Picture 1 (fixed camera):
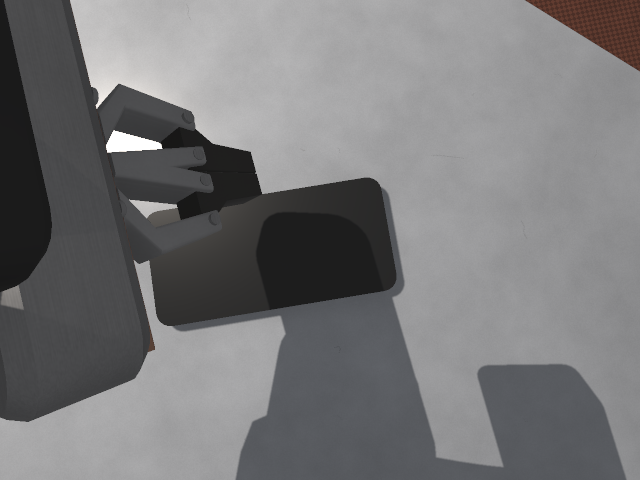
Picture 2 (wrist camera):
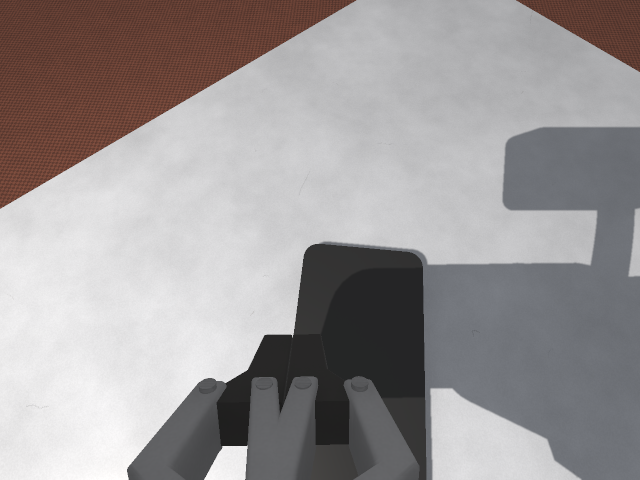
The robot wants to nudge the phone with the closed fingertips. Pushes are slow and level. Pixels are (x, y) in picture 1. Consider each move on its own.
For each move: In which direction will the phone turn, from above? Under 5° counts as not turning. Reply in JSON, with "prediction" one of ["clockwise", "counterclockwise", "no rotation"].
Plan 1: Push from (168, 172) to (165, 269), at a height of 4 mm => {"prediction": "counterclockwise"}
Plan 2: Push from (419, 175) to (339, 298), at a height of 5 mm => {"prediction": "clockwise"}
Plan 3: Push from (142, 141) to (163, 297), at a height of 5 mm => {"prediction": "counterclockwise"}
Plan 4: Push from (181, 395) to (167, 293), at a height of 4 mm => {"prediction": "clockwise"}
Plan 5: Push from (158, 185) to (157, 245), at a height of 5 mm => {"prediction": "counterclockwise"}
